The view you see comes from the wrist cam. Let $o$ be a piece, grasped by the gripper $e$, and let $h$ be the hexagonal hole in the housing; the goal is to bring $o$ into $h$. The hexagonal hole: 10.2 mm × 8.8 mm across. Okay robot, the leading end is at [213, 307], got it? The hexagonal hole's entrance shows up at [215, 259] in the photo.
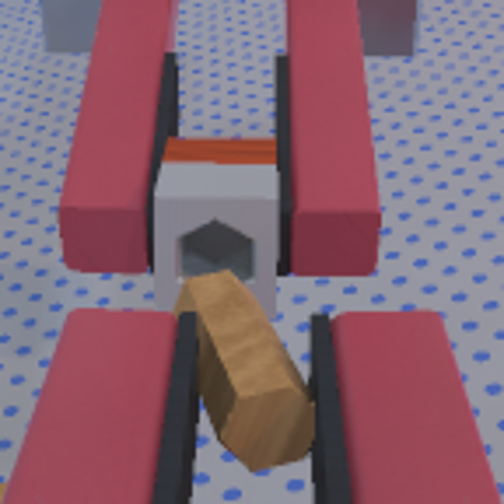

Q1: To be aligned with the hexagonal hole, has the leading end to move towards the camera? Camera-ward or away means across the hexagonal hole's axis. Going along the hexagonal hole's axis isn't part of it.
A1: Yes
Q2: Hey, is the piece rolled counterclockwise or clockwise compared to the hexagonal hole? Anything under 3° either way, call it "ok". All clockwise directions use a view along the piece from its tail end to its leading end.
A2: Clockwise
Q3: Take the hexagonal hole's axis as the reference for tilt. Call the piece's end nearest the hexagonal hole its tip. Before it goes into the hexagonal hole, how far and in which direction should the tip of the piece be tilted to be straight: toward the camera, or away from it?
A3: 3.7° toward the camera
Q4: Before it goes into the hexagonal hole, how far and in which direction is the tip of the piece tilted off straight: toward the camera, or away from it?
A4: 3.7° away from the camera
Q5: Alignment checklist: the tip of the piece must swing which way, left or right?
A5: right
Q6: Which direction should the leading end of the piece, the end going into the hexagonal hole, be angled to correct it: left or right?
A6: right
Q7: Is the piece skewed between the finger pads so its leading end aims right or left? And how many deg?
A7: 12.5° left
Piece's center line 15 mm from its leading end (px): [240, 364]
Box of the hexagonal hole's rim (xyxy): [178, 223, 253, 295]
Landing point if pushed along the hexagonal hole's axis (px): [216, 271]
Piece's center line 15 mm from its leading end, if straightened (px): [207, 371]
